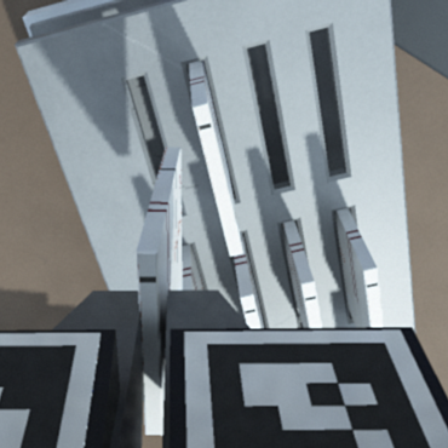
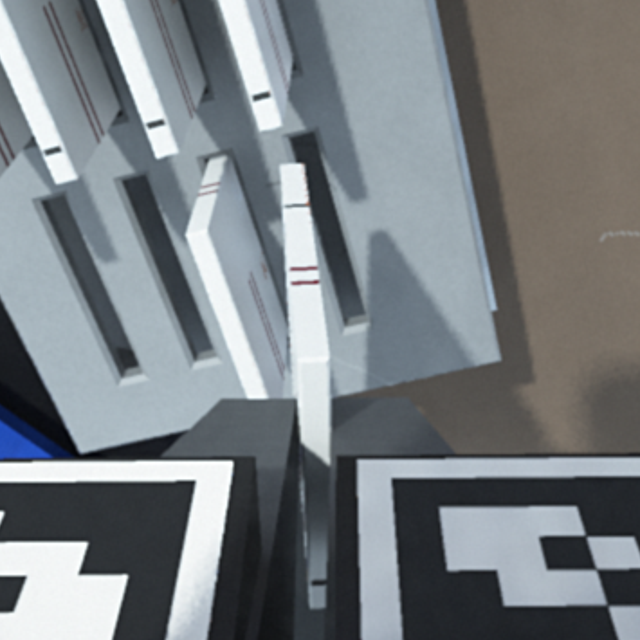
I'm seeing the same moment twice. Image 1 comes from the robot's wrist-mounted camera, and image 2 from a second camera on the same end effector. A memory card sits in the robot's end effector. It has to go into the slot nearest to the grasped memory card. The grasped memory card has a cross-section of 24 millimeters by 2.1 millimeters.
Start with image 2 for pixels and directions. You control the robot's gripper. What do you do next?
Swing the memory card's back end 5 degrees left and 3 degrees towards the camera, pivoting on its leading end. Twist it 14 degrees counterclockwise, as seen from its back end. Shift the memory card 3.3 mm right and 3.9 mm away from the camera. Then push it straight in.
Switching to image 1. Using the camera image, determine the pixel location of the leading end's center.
(174, 225)
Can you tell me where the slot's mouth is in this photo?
(155, 150)
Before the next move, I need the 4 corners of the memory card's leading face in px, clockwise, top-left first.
(165, 146), (180, 146), (182, 294), (169, 294)
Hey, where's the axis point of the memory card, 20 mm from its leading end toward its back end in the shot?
(161, 294)
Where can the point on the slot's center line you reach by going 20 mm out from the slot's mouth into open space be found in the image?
(153, 203)
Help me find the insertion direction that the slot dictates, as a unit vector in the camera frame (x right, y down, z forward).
[-0.02, -0.55, 0.83]
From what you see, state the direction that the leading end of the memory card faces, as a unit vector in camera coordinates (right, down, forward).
[0.06, -0.51, 0.86]
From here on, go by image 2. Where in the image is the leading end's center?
(297, 279)
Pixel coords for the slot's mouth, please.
(330, 237)
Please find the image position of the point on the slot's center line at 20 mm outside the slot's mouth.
(329, 320)
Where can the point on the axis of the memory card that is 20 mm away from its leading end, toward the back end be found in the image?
(309, 399)
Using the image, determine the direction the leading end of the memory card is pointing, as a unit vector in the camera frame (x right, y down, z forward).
[-0.10, -0.59, 0.80]
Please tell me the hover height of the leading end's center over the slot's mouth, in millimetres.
18.9
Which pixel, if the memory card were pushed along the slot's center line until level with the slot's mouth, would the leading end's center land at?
(303, 204)
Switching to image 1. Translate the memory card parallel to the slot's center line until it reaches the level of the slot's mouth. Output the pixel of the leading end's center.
(174, 173)
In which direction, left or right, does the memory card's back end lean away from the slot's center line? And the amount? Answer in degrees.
5 degrees left
